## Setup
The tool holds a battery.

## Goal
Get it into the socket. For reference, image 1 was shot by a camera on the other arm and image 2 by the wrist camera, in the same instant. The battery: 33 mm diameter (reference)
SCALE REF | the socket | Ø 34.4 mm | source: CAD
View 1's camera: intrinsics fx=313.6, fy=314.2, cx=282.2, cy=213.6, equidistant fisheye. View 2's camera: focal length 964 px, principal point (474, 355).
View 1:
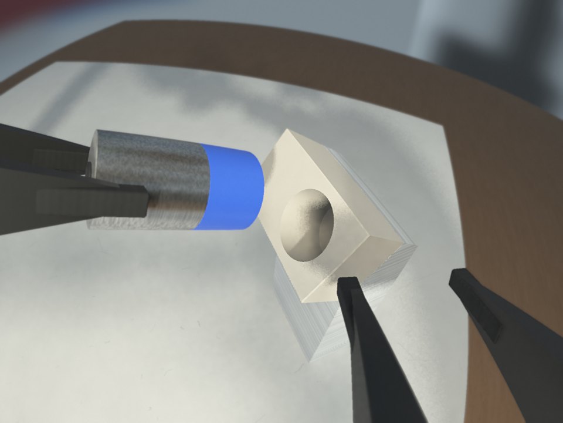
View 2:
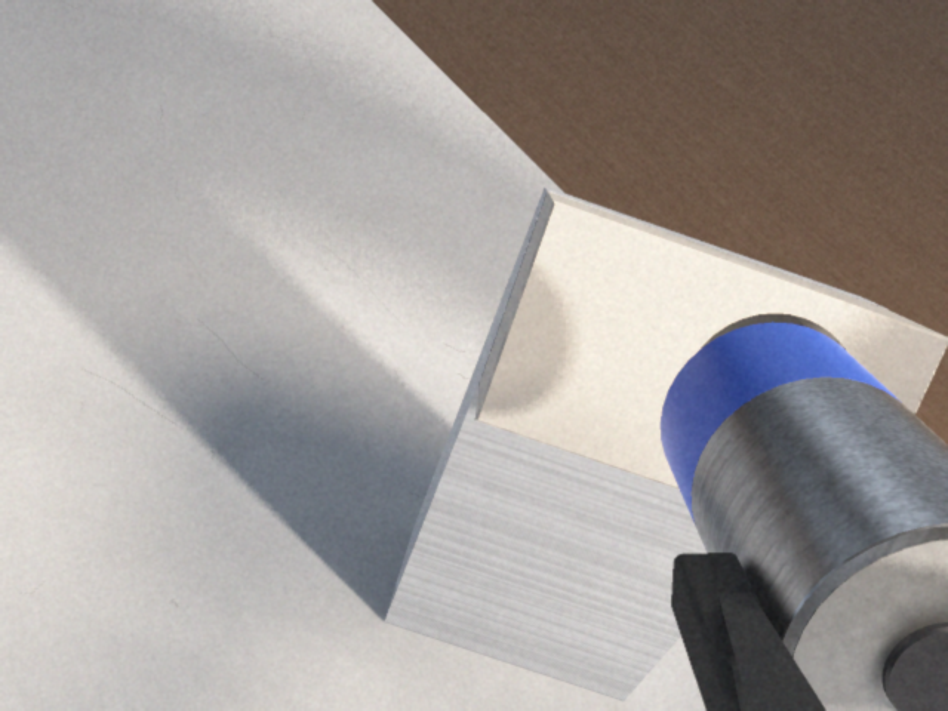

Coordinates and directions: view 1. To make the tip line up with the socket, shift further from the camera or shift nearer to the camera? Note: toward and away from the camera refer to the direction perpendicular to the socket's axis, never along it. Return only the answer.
nearer

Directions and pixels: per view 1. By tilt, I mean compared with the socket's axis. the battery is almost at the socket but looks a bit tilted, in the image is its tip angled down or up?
its tip is angled up.

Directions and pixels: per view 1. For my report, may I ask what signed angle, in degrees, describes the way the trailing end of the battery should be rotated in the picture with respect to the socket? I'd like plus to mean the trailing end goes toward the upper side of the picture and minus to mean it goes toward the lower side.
+8°
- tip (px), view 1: (240, 190)
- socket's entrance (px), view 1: (304, 224)
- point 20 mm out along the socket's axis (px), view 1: (272, 218)
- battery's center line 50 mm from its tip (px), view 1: (120, 181)
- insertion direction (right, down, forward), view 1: [0.73, 0.16, 0.66]
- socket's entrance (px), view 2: (769, 400)
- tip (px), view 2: (763, 420)
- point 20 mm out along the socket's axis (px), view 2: (798, 430)
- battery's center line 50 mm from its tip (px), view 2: (893, 604)
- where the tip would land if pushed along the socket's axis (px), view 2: (719, 370)
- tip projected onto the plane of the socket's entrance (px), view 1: (297, 205)

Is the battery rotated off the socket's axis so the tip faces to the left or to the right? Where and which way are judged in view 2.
left

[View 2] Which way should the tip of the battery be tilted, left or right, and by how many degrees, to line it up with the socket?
Right, 3 degrees

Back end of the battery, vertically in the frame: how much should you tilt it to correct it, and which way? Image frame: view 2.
8°, up

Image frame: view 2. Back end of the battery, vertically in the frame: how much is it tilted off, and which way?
8°, down
